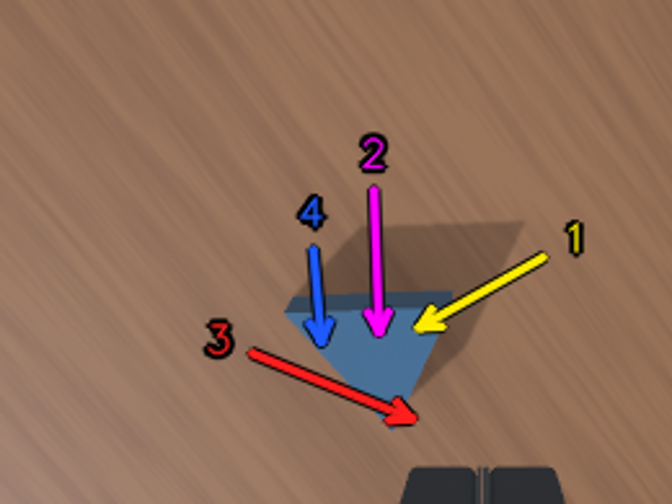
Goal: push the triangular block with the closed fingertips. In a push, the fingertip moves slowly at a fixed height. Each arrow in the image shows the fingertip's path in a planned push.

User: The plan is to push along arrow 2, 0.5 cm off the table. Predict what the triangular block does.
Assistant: It slides along with almost no turn.
